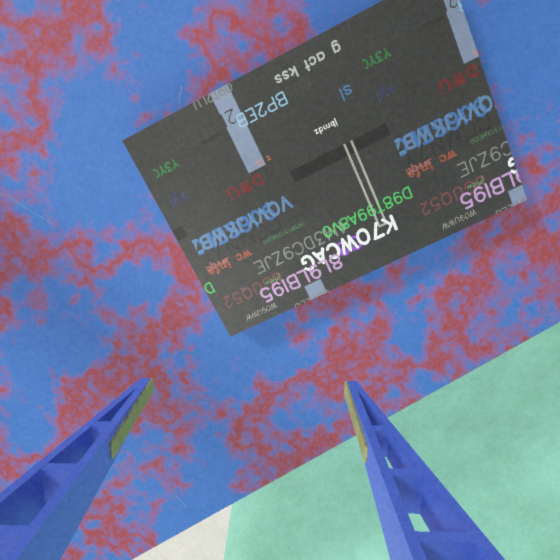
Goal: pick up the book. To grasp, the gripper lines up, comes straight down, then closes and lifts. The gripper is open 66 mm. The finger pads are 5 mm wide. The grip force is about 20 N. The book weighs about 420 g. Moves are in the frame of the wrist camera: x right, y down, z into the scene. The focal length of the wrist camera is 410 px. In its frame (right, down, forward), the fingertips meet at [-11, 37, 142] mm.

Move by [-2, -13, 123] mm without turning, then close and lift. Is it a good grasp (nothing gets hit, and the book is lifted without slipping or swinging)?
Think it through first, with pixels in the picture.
Open fingertips: [208, 316] and [310, 318]
Their height above the table: 8 mm
Way in: clear.
The fingers overlap it by 13 mm from their tips.
They meet a corner or a slope.
That's too steep for friction to hold.
Answer: No
